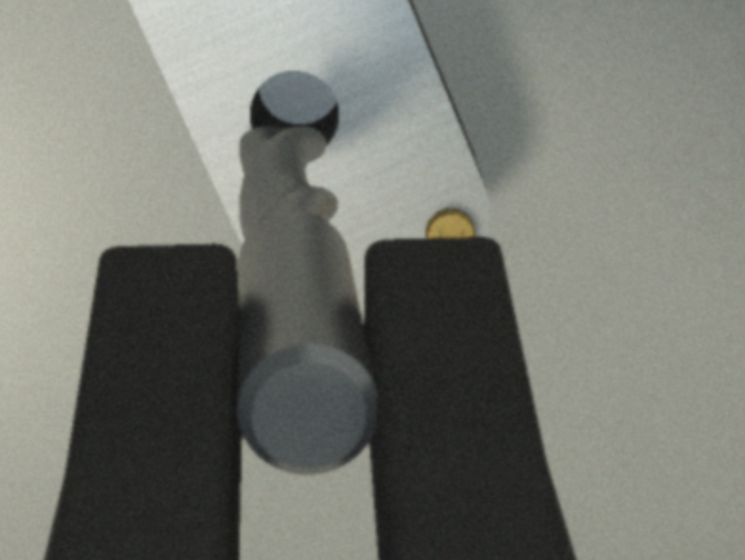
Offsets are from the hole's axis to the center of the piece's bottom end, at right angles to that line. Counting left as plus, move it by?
-1.2 mm

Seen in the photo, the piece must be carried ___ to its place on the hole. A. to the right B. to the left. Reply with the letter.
A

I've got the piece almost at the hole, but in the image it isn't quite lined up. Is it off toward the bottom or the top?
bottom

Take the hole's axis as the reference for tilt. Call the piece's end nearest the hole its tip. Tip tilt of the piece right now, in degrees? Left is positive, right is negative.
+4°
